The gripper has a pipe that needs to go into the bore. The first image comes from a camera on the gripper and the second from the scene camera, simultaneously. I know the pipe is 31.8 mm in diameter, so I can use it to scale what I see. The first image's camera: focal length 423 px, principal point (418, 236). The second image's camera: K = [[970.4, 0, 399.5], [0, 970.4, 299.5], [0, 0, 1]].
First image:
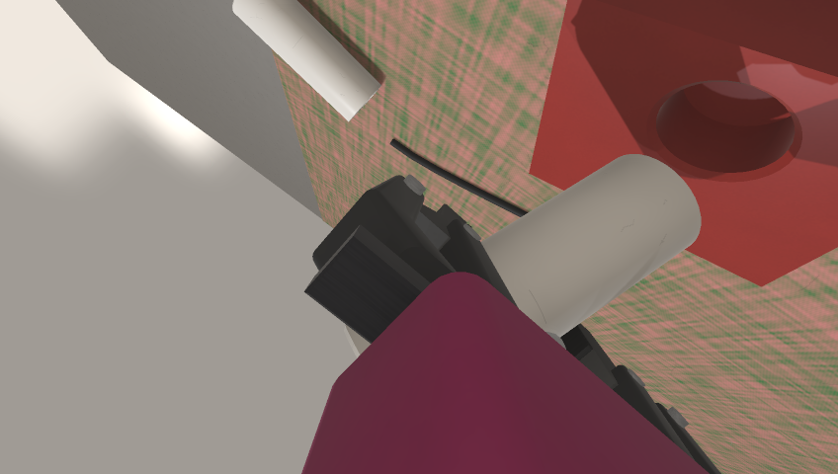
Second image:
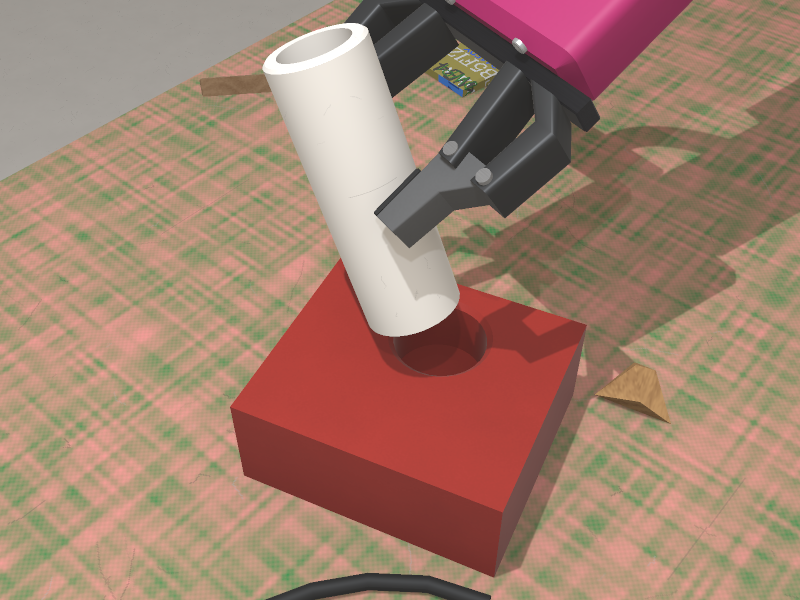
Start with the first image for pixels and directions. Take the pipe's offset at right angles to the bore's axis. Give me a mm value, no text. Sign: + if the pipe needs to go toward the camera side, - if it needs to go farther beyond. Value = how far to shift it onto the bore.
9.7
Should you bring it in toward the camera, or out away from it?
In toward the camera
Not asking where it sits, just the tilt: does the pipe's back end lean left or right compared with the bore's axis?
Left
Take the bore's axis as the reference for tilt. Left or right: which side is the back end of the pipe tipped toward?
Left
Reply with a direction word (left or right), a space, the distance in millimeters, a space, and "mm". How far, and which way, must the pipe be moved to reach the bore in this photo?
right 6.9 mm
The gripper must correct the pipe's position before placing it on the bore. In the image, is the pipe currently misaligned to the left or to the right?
To the left
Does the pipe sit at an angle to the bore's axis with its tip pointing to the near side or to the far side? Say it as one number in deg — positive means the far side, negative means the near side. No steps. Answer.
+6
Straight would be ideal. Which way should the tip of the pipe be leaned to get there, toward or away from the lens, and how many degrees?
Toward the lens, 6°
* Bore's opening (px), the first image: (716, 135)
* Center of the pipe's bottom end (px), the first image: (647, 203)
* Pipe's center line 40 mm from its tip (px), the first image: (540, 274)
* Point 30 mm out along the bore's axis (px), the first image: (673, 215)
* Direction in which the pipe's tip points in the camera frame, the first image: [0.84, -0.50, 0.21]
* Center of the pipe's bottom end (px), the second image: (413, 306)
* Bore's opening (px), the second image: (440, 336)
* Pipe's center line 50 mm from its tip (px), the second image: (363, 174)
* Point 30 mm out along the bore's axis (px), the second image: (442, 274)
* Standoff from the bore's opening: 22.3 mm
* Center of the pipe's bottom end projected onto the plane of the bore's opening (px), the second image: (412, 351)
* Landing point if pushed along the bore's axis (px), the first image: (678, 149)
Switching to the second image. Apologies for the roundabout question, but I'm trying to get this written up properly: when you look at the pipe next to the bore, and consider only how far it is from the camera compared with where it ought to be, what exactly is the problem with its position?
It's too close to the camera
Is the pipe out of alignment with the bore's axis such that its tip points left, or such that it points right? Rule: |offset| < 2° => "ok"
Right
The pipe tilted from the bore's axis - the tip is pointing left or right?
Right
